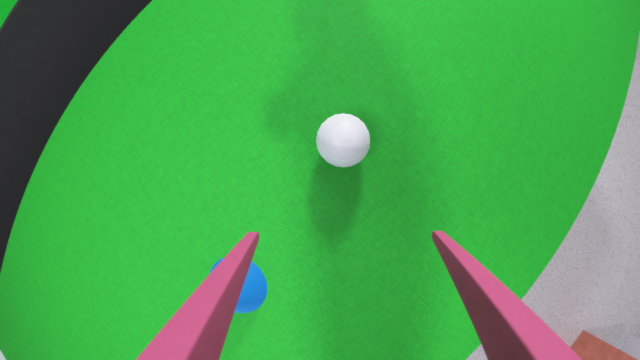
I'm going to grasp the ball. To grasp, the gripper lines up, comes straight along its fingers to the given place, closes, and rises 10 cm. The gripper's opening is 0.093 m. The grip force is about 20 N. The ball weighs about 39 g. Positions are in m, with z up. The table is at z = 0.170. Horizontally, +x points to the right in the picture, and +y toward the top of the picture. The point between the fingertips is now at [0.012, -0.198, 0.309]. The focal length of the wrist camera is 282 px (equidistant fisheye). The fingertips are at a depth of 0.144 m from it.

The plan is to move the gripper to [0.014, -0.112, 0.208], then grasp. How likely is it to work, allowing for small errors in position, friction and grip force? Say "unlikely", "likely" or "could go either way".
unlikely

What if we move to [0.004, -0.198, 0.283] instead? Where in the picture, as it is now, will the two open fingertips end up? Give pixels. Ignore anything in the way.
[257, 228] and [406, 228]

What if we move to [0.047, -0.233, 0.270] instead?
[326, 277] and [455, 271]

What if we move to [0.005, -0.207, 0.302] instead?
[250, 248] and [415, 248]

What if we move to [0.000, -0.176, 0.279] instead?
[252, 192] and [398, 192]

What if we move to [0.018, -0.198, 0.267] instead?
[283, 225] and [419, 224]

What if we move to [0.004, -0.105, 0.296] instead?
[254, 77] and [406, 77]

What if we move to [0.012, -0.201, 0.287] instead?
[267, 234] and [419, 233]
